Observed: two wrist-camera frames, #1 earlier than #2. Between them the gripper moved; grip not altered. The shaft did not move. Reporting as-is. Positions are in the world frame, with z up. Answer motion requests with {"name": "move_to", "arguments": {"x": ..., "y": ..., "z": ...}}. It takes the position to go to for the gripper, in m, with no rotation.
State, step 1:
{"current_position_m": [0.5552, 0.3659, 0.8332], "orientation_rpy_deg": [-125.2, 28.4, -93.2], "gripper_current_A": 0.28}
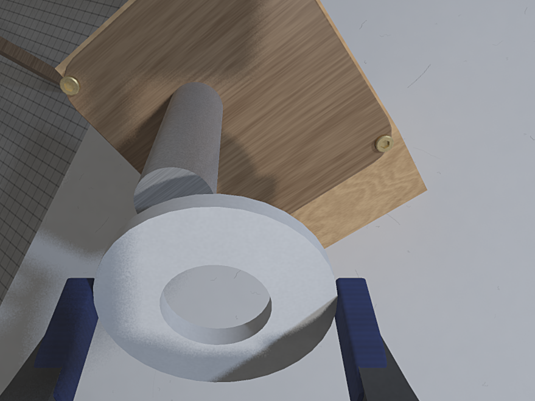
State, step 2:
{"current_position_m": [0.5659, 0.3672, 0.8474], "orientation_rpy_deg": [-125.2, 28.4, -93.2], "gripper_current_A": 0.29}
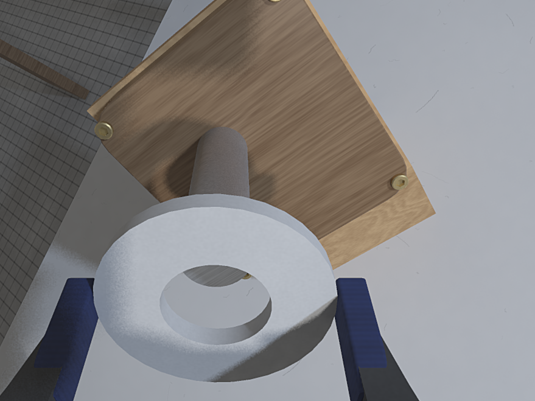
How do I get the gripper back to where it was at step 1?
{"name": "move_to", "arguments": {"x": 0.5552, "y": 0.3659, "z": 0.8332}}
